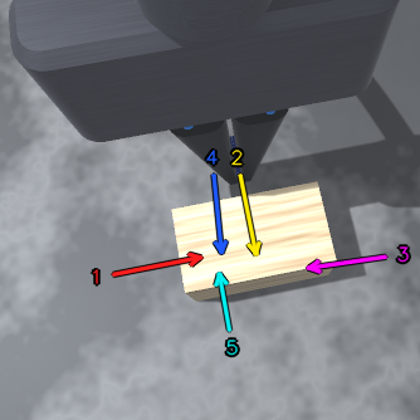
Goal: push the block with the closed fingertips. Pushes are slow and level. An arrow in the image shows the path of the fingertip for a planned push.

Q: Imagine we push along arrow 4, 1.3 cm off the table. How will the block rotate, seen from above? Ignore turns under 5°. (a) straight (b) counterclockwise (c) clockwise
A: b

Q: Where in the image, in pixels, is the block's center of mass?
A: (254, 244)

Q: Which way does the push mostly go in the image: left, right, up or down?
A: down
